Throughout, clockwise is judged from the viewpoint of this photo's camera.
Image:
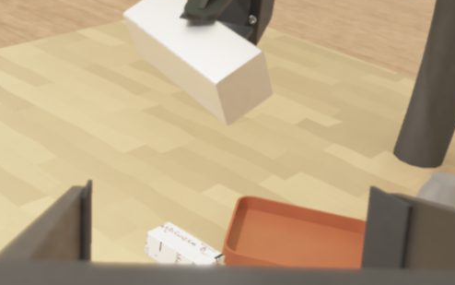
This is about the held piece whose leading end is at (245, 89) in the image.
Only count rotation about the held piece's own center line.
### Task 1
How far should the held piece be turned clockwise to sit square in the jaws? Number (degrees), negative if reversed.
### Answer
22

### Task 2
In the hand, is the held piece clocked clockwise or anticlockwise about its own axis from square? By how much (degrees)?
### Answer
Anticlockwise, 22 degrees
